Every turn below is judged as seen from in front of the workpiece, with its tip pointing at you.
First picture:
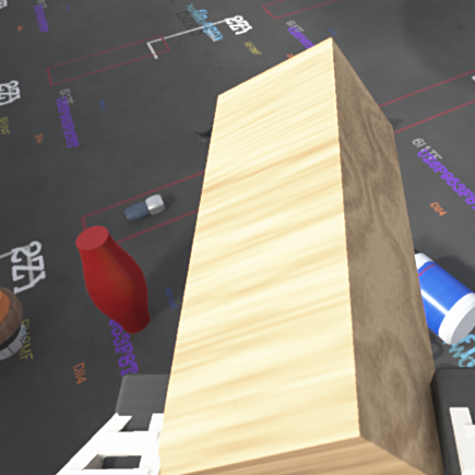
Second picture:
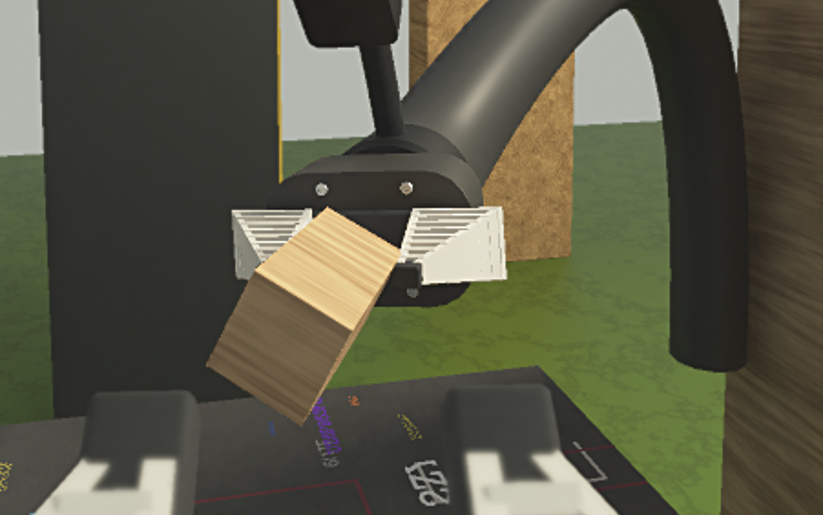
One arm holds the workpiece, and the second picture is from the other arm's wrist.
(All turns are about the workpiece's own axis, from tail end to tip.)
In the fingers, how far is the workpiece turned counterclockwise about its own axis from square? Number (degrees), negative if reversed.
-31

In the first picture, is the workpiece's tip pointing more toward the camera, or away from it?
Away

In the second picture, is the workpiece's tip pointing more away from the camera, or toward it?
Toward
